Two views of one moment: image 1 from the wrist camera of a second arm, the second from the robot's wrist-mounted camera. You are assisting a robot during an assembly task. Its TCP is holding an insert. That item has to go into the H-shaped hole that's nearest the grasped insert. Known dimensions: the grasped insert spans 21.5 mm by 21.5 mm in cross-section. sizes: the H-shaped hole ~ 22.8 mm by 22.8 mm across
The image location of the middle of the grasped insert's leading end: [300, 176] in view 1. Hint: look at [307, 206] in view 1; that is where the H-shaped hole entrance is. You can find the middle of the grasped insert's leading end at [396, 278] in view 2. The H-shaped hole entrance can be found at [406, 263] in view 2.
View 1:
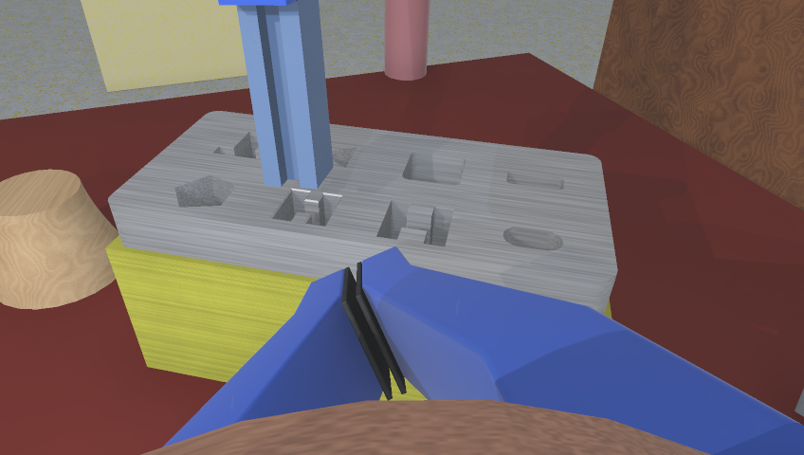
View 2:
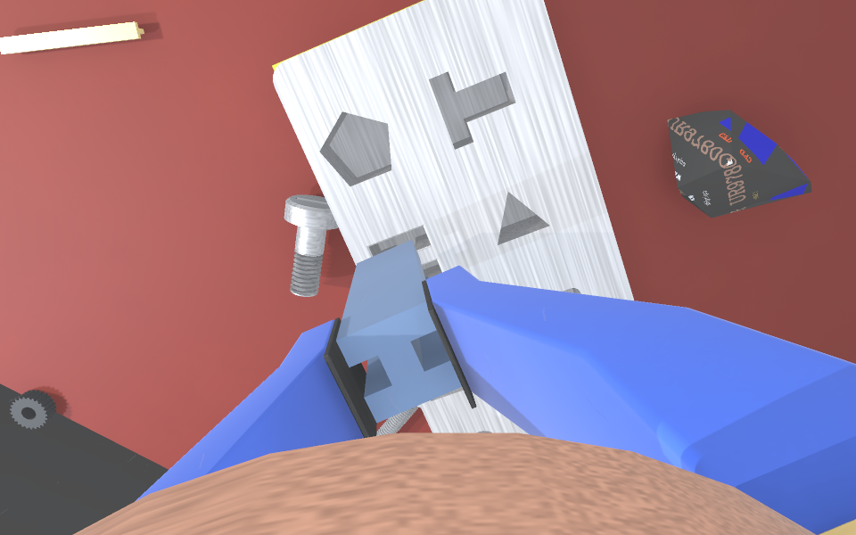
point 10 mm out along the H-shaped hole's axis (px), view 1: [305, 186]
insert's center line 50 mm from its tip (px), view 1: [284, 48]
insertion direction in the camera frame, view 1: [-0.03, 0.81, 0.59]
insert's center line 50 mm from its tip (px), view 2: [398, 320]
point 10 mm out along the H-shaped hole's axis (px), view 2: [405, 271]
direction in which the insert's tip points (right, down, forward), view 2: [-0.07, -0.20, 0.98]
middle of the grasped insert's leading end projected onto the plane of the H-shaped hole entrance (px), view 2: [398, 263]
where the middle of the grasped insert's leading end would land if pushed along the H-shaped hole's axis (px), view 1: [303, 210]
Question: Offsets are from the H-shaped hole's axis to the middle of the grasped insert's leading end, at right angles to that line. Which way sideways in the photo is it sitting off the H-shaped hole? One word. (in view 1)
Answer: left
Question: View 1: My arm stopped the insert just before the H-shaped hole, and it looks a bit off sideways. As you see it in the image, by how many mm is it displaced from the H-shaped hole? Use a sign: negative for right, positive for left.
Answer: +2 mm
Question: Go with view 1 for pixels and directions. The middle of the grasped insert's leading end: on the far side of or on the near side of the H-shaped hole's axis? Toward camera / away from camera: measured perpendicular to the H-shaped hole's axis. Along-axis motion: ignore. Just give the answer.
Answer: near side
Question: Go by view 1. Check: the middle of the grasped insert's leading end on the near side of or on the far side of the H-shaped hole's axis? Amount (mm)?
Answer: near side, 3 mm
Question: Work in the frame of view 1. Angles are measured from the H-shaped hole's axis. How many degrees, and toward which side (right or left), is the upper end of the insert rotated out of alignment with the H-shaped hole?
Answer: 2° to the left
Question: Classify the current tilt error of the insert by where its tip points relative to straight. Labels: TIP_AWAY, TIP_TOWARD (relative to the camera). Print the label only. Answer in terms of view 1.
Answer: TIP_TOWARD
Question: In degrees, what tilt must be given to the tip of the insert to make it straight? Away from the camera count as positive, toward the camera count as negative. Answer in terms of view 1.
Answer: +7°
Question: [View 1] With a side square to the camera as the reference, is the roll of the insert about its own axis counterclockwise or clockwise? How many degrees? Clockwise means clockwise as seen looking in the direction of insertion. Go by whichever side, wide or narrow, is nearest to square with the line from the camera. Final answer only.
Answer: clockwise, 22°
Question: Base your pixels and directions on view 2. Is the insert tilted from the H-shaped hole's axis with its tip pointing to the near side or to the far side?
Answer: far side
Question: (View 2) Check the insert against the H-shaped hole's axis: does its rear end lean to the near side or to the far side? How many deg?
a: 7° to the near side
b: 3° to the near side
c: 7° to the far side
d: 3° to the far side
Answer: a
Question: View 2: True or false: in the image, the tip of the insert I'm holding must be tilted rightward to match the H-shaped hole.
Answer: True
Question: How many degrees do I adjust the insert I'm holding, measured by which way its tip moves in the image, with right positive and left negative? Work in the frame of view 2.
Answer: 3°
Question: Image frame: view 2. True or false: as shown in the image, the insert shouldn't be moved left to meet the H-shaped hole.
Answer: True
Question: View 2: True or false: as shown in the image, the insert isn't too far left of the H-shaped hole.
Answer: False
